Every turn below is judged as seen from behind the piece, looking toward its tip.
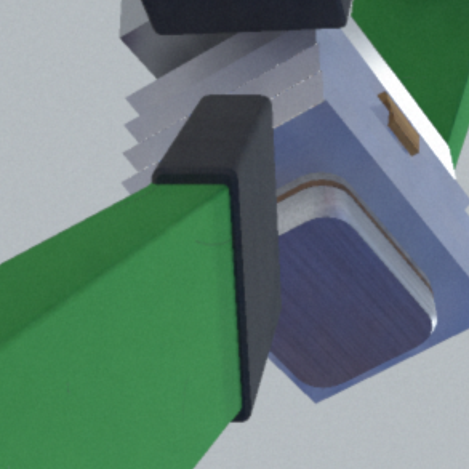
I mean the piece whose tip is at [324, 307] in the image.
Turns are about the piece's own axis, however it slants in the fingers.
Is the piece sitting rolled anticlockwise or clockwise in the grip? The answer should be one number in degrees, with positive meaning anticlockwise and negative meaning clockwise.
-19
